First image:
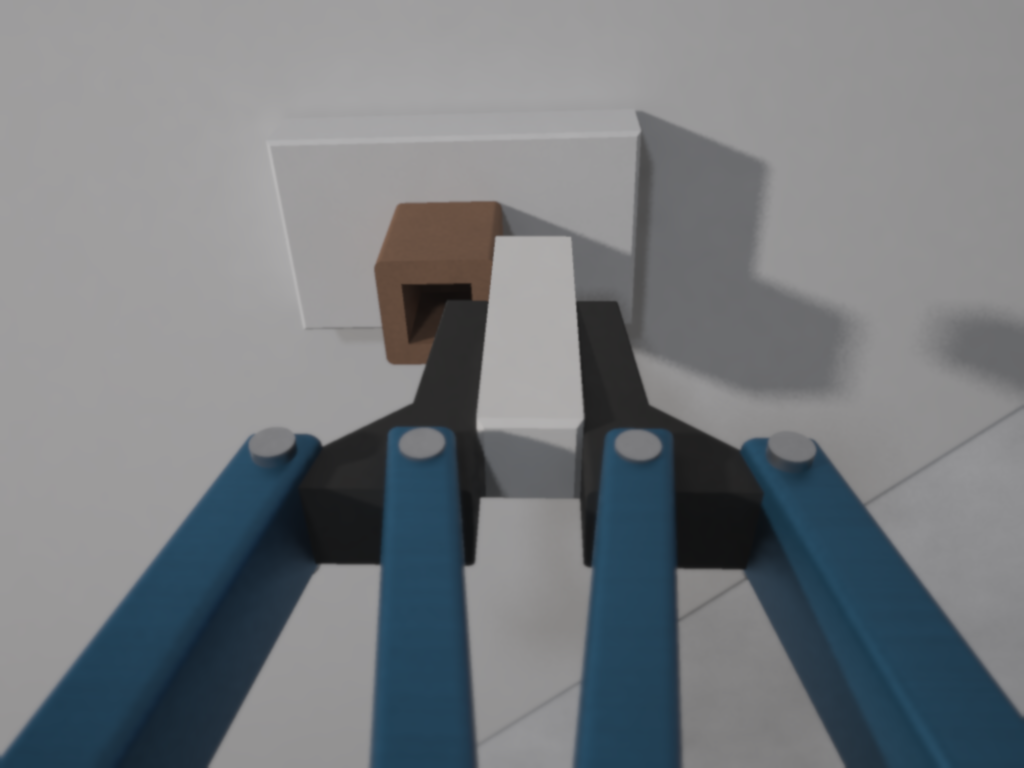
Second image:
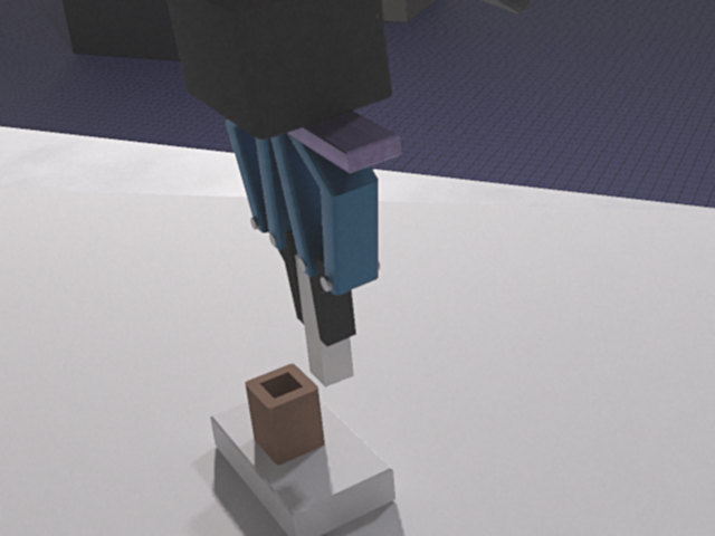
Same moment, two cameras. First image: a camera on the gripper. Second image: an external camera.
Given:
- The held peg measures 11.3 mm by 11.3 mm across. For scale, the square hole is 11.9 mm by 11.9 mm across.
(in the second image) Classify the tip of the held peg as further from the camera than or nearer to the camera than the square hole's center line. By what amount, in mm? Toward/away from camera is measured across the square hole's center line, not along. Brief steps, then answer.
The second image: tip at (332, 375), square hole at (281, 385)
The first image: tip at (533, 268), square hole at (439, 314)
Let g be the gap along the axis, d the offset away from the second image's camera, and s the offset to the right in the second image
s ≈ 18.1 mm
In the second image it looks 0.6 mm out along the axis: 0.82 g + 0.57 d - 0.02 s = 0.6
In the first image it looks 12.9 mm across the axis (right is positive): -0.98 d + 0.17 s = 12.9
Solving: g = 8.1 mm, d = -10.0 mm
So: nearer, 10.0 mm

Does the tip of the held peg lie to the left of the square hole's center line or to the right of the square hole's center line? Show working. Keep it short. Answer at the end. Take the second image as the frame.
Tip at (332, 375), square hole at (281, 385)
Gap along the axis ≈ 8.0 mm
Pushed straight in, it lands at (334, 394)
Its miss has a component of 51.2 px to the right
Scale that way ≈ 2.83 px/mm
Offset = 51.2 / 2.83 = 18.1 mm
So: right

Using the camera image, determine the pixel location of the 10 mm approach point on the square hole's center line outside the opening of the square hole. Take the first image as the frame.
(433, 344)

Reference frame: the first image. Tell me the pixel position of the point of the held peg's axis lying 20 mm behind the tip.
(532, 334)

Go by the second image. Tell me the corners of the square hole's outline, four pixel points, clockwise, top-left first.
(259, 383), (288, 371), (303, 386), (274, 398)

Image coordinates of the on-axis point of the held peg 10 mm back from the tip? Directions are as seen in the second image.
(329, 351)

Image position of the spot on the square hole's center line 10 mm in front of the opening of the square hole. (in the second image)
(278, 361)

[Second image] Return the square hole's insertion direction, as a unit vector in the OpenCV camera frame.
[0.08, 0.87, 0.48]

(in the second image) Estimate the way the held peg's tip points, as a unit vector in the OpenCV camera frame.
[0.08, 0.87, 0.48]

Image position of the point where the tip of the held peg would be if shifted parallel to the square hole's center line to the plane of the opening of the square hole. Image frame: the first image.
(533, 246)

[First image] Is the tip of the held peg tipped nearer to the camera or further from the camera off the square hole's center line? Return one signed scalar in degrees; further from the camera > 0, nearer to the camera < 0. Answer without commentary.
0

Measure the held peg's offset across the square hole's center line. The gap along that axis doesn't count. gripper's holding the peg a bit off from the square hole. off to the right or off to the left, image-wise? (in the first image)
to the right

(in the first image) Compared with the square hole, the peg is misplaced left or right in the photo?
Right
